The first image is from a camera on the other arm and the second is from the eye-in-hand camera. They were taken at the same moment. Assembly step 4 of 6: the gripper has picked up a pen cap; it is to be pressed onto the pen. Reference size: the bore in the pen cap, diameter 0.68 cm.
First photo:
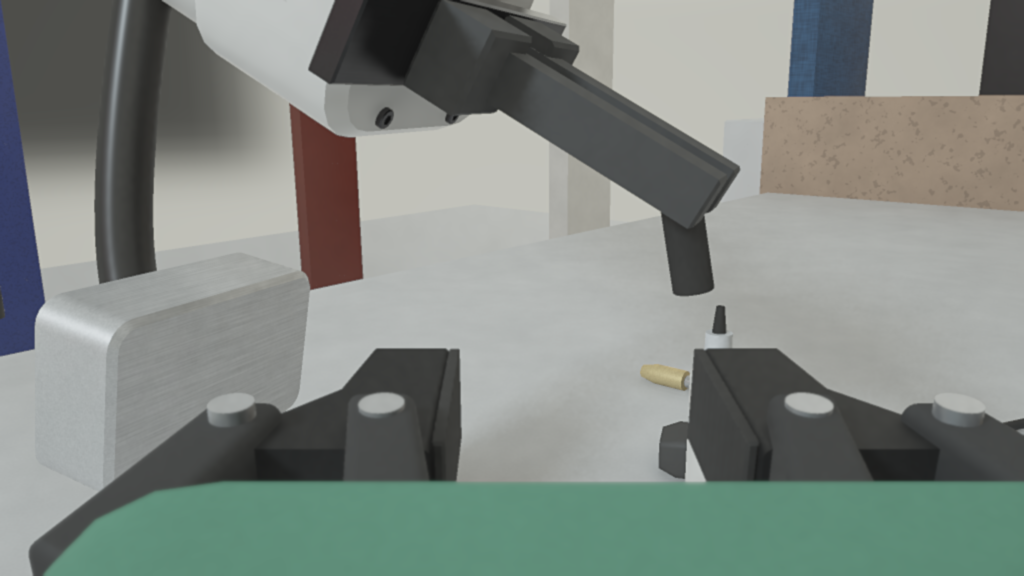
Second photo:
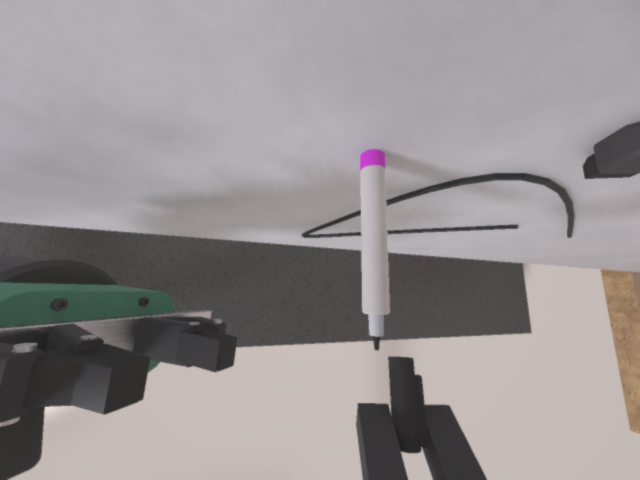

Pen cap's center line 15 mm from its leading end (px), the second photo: (403, 403)
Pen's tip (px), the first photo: (720, 306)
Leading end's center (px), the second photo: (400, 357)
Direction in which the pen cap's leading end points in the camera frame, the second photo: [0.04, -0.93, 0.36]
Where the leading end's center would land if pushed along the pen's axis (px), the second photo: (400, 354)
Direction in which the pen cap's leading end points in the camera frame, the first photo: [0.18, 0.97, 0.18]
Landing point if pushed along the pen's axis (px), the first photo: (693, 295)
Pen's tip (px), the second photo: (376, 350)
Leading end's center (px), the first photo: (693, 291)
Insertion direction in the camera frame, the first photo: [0.01, 0.97, 0.23]
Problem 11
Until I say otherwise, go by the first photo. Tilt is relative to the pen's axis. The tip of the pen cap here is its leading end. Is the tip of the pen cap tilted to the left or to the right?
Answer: The tip is tilted to the right.
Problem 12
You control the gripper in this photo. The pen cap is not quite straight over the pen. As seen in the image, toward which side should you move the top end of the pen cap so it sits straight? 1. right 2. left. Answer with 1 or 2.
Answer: 1
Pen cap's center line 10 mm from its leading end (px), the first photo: (687, 246)
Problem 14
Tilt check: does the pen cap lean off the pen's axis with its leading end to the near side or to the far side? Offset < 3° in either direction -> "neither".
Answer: neither
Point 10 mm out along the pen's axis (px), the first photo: (723, 259)
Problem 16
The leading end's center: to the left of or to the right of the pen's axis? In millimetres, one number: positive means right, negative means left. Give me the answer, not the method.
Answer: -5.7
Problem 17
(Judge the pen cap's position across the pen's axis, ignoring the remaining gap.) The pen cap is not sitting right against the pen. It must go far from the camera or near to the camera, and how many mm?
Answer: Near to the camera, by 8.3 mm.
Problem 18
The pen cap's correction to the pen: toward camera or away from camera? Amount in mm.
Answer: Toward camera, 8.3 mm.
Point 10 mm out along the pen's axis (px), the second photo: (377, 376)
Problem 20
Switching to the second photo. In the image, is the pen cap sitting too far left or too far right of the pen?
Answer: Right
